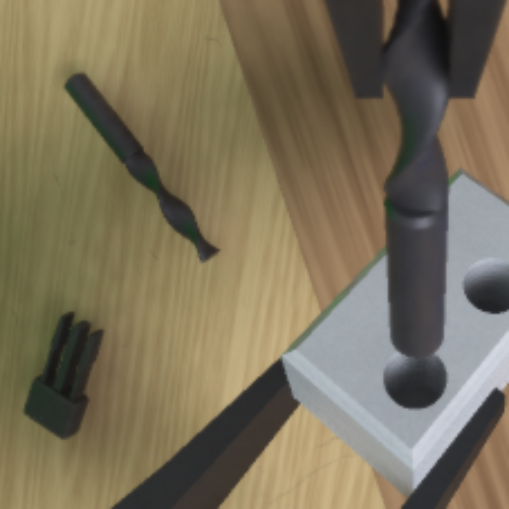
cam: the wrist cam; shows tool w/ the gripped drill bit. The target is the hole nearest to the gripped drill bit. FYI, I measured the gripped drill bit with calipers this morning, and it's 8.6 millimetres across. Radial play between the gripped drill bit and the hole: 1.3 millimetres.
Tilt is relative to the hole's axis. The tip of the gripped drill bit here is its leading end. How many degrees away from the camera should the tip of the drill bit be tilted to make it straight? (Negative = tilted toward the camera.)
8°
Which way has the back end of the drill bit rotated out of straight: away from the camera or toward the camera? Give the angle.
Away from the camera, 8°
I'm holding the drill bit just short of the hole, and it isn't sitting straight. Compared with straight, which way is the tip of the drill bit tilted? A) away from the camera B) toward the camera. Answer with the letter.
B
